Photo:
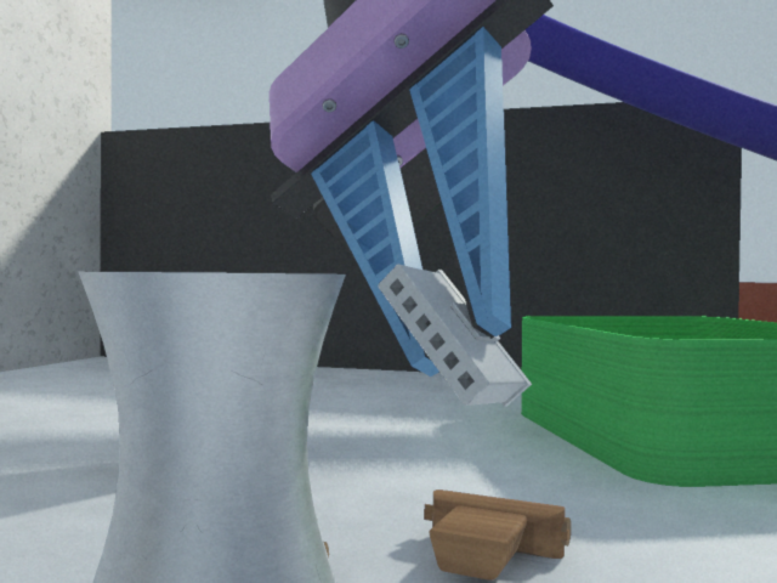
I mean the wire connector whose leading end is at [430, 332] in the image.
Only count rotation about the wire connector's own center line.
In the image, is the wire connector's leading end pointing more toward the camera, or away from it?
Toward

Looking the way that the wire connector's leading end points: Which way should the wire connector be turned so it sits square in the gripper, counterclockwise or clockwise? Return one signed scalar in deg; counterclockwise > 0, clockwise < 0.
+11.5

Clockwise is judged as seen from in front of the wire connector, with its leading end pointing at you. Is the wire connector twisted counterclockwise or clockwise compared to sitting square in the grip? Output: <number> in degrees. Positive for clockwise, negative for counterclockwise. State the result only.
-11.5
